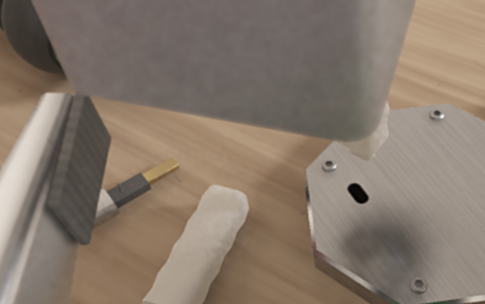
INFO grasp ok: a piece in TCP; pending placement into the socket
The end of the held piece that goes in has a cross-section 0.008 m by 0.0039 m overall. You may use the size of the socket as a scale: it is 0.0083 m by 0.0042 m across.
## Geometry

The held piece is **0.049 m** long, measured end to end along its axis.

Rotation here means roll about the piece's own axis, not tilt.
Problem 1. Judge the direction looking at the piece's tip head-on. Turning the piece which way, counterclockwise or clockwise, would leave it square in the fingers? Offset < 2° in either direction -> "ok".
Clockwise
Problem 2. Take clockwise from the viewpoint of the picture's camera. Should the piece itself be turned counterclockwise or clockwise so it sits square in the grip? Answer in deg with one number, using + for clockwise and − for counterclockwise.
-19.4
